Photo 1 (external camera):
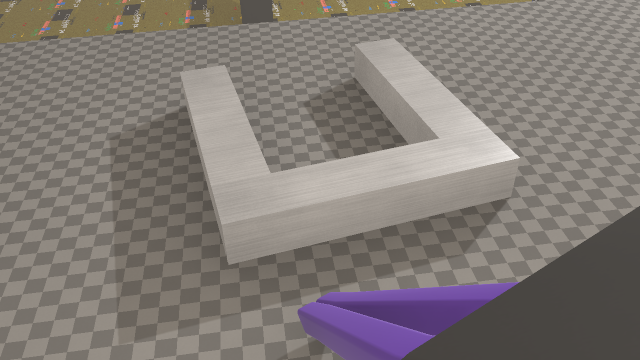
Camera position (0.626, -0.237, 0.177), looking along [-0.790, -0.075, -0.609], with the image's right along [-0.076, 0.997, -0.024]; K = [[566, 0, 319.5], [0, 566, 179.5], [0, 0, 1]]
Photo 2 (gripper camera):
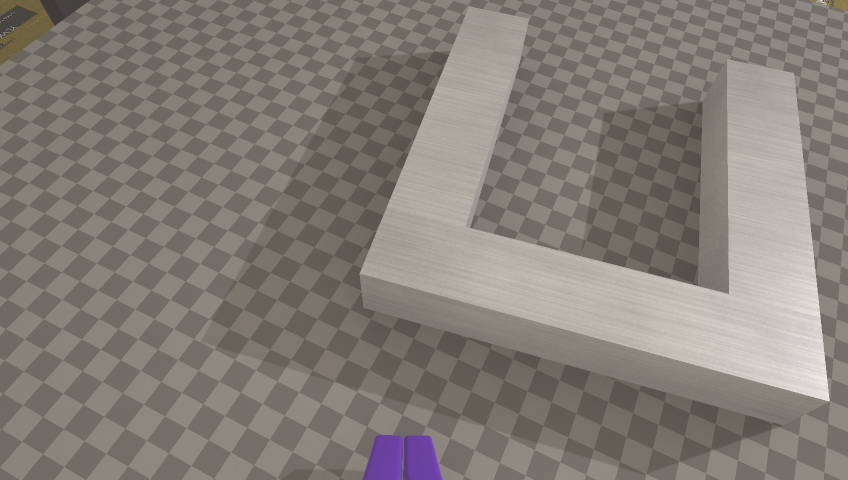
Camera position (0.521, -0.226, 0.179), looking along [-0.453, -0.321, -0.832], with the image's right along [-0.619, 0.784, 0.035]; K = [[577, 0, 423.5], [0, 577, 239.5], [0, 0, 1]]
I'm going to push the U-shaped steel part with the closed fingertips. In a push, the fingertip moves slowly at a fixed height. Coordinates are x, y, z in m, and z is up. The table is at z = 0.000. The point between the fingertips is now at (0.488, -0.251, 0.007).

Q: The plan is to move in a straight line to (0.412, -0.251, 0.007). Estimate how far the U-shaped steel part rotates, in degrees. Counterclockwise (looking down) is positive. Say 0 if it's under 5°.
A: 0
